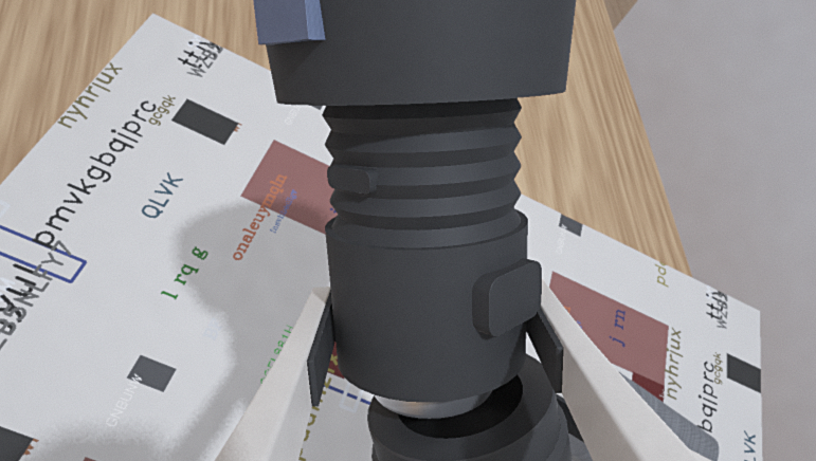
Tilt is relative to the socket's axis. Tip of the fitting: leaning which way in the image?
Left
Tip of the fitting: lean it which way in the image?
Right
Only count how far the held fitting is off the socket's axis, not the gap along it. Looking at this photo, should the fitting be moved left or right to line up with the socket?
It should be moved right.
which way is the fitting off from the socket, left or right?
left
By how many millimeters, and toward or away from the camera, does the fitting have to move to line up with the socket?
2.3 mm toward the camera.
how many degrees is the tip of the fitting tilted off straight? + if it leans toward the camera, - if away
+3°
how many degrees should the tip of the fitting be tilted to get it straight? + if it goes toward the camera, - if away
-3°
